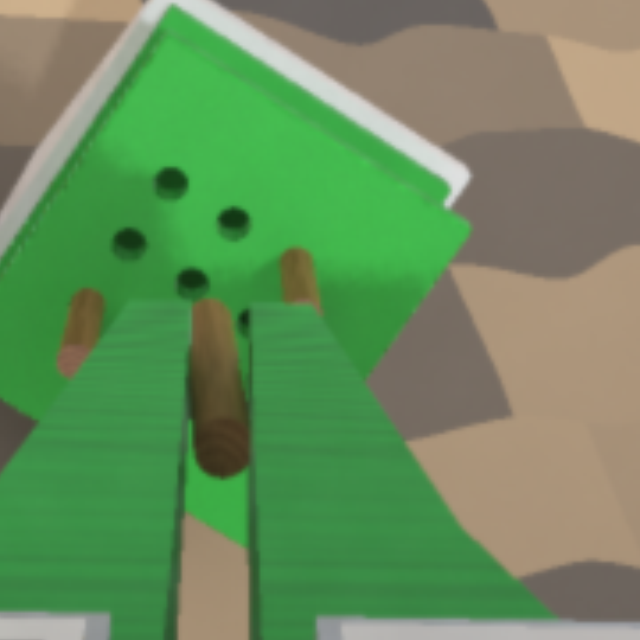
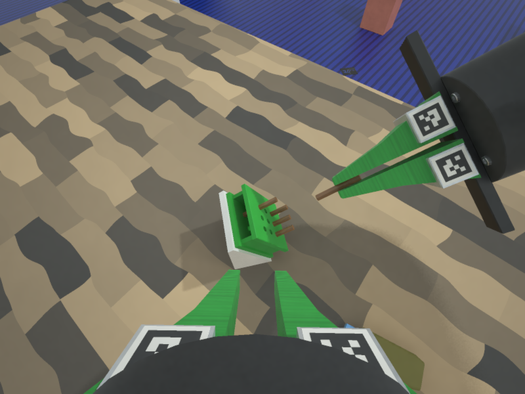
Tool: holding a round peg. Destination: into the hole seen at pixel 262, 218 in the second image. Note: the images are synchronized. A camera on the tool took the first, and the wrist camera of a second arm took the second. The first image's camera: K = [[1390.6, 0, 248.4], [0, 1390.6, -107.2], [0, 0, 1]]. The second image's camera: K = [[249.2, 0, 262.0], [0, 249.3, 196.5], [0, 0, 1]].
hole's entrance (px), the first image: [233, 224]
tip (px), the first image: [208, 322]
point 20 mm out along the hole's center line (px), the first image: [235, 293]
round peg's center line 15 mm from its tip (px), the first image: [215, 378]
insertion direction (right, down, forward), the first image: [-0.02, -0.13, 0.99]
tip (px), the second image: [317, 197]
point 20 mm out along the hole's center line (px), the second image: [285, 206]
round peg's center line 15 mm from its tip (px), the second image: [338, 187]
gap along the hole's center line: 4.4 cm
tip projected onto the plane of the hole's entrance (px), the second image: [260, 224]
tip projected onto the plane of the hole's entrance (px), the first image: [210, 162]

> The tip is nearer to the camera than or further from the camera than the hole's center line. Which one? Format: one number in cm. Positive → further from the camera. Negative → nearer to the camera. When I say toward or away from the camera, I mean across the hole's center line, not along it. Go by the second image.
-0.7

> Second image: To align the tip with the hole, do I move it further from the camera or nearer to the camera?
further

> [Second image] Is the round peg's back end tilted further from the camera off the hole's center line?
no

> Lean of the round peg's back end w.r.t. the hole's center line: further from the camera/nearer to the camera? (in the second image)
nearer

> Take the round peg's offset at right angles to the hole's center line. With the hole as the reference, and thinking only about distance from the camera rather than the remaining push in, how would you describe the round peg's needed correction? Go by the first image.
Further from the camera

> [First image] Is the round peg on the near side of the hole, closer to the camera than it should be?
Yes
